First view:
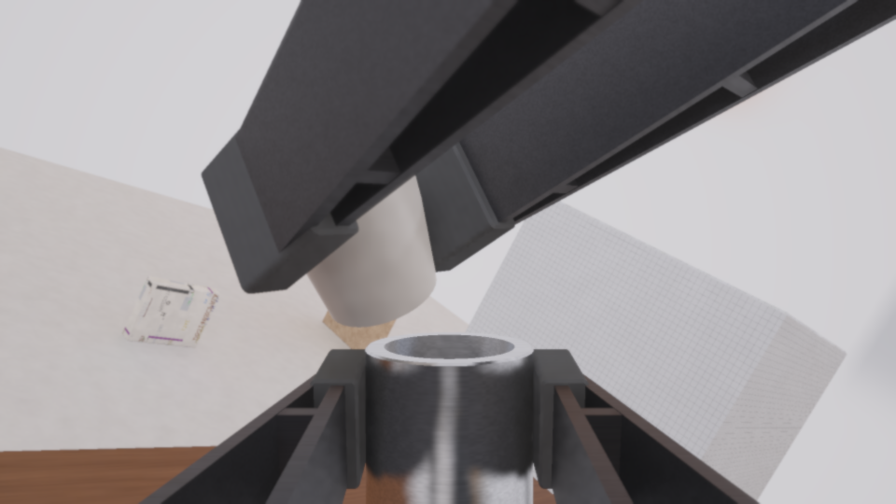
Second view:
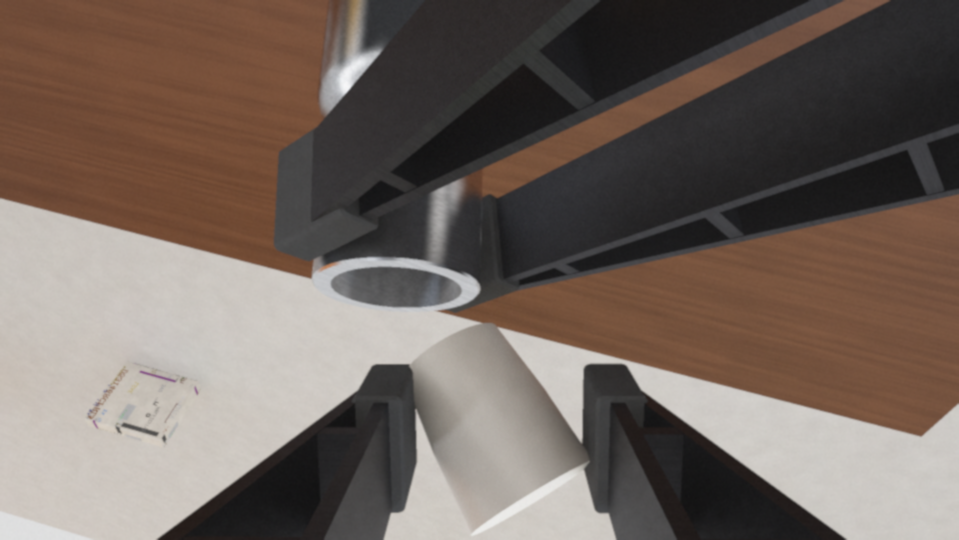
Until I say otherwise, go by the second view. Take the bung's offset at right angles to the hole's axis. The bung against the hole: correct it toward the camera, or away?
toward the camera
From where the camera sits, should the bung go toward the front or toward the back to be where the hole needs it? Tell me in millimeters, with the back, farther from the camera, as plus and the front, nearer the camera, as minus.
-6.3 mm
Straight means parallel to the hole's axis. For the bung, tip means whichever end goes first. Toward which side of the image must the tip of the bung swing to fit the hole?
Right
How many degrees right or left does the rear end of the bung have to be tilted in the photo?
30° left.
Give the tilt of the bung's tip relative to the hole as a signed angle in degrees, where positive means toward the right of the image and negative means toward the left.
-30°
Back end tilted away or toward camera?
toward
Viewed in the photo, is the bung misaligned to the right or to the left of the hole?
Right
